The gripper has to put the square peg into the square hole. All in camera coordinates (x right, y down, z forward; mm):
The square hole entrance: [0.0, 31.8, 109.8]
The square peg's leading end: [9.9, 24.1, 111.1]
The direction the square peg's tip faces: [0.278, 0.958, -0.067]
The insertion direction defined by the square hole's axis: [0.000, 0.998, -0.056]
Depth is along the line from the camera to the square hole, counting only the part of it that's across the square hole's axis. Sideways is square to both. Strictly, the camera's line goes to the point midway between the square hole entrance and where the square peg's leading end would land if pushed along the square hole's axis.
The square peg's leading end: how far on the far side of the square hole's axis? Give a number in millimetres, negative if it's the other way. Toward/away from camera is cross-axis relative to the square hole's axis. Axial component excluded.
1.3
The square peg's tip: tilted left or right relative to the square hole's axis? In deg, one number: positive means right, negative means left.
16.1
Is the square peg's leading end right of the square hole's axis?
yes
